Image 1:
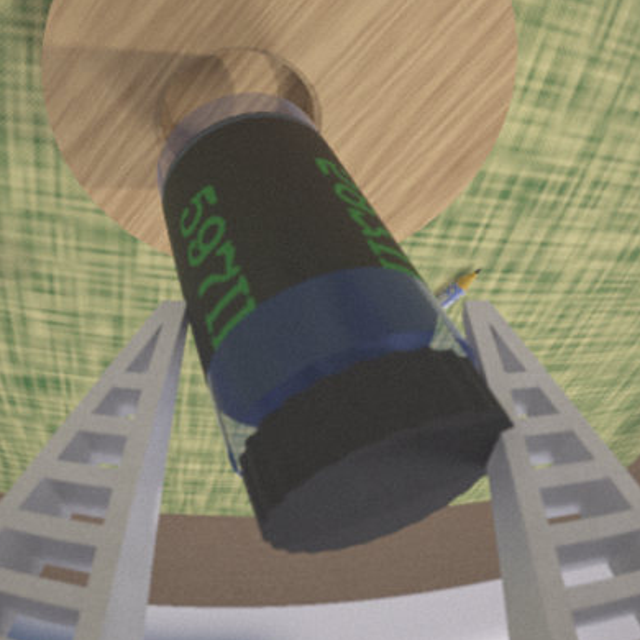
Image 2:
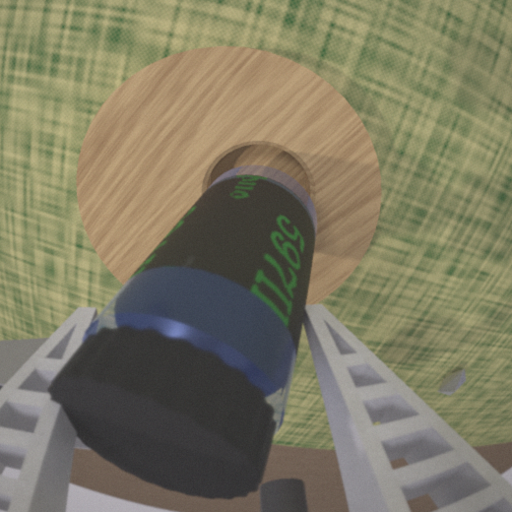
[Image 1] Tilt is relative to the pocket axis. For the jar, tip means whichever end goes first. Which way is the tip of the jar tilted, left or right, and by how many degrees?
Left, 12 degrees
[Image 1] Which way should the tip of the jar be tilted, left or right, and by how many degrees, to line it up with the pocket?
Right, 12 degrees
